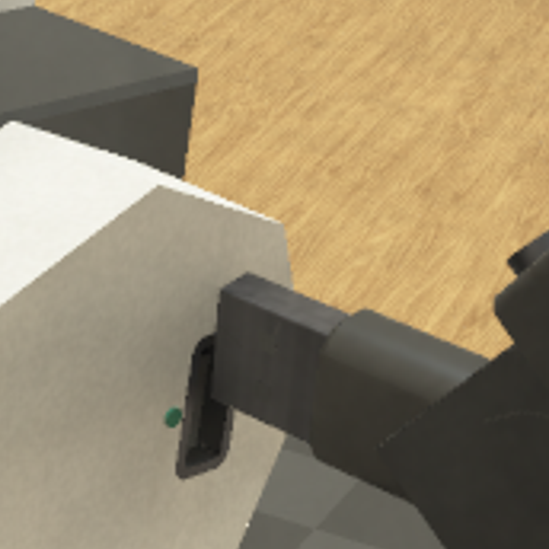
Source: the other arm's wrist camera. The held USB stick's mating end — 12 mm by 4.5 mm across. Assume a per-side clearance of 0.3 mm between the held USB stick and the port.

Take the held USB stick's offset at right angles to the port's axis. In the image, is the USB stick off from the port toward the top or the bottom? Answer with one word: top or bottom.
top

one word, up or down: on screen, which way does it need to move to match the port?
down

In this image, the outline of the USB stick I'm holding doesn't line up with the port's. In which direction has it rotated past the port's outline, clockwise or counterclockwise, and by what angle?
Counterclockwise, 9°.

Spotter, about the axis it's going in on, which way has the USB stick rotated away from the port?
Counterclockwise

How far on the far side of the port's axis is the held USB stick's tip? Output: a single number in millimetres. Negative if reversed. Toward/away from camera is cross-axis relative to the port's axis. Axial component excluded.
-3.4

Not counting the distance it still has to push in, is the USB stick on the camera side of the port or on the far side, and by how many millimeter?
On the camera side, 3.4 mm.

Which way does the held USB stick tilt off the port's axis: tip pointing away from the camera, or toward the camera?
Toward

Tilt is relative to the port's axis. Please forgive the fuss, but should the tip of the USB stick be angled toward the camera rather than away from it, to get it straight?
No

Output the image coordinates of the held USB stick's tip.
(227, 334)

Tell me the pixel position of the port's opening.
(210, 403)

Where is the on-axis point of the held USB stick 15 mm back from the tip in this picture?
(367, 395)

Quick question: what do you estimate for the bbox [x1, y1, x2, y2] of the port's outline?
[183, 336, 238, 469]

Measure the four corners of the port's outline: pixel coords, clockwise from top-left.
(201, 347), (238, 336), (219, 456), (183, 469)

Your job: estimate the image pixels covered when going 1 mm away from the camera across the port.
6.2

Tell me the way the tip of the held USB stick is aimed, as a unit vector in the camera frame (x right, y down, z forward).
[-0.69, -0.36, 0.62]

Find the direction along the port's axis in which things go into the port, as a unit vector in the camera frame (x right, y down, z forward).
[-0.61, -0.36, 0.71]

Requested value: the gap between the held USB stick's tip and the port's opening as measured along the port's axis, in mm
0.7 mm

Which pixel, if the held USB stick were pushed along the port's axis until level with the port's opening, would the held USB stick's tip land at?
(222, 332)
